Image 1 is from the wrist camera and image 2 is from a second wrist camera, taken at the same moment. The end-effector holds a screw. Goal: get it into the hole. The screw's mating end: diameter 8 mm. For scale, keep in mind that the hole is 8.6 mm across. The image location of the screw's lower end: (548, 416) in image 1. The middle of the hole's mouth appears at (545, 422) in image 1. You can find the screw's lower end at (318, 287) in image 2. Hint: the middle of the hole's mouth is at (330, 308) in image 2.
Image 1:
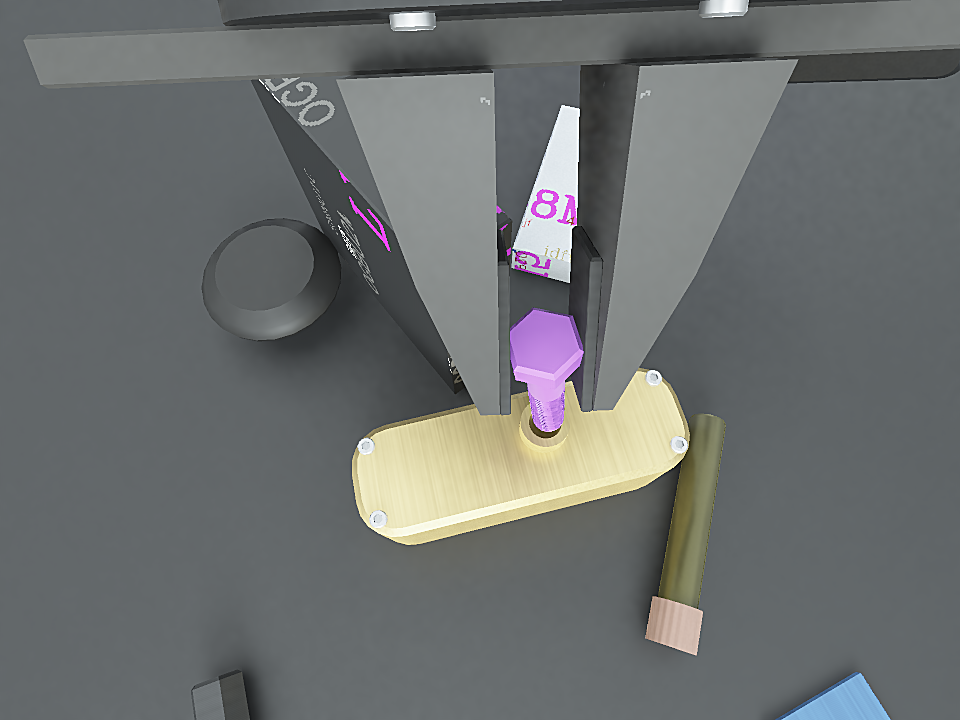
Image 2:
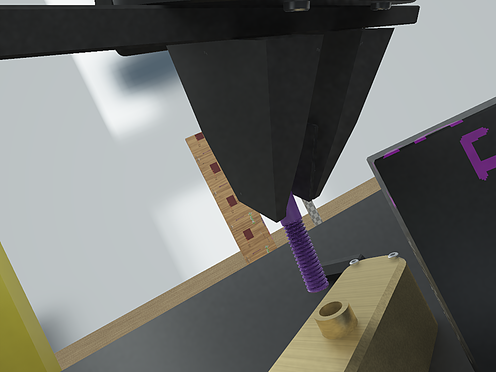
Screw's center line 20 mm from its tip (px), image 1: (546, 391)
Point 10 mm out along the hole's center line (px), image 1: (548, 411)
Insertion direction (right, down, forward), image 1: [0.02, 0.38, 0.93]
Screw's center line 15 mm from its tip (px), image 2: (302, 247)
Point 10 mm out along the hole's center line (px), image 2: (317, 282)
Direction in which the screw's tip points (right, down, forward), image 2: [0.36, 0.93, -0.08]
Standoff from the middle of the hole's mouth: 8 mm
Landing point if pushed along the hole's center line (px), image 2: (328, 308)
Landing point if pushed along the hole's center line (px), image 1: (545, 425)

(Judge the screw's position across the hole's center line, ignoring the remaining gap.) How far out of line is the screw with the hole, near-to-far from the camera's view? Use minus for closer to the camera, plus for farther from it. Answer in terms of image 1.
-1 mm

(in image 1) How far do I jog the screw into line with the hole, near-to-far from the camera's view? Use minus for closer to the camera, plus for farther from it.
+1 mm

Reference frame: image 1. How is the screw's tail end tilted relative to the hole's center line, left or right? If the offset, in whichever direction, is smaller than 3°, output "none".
Left

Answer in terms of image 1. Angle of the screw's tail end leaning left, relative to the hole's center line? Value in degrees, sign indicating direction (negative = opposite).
6

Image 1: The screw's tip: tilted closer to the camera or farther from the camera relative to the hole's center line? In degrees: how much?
2° farther

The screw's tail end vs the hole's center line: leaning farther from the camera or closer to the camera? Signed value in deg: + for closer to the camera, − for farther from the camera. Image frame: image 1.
2

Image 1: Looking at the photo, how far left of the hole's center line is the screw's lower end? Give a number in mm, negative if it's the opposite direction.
0

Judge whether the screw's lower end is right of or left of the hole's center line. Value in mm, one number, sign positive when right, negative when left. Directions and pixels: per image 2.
0

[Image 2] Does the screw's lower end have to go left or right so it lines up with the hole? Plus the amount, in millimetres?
0 mm

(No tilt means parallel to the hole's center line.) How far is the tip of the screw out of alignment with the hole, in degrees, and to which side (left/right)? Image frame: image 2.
5 degrees, left

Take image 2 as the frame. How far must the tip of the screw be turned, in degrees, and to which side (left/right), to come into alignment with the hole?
5 degrees, right
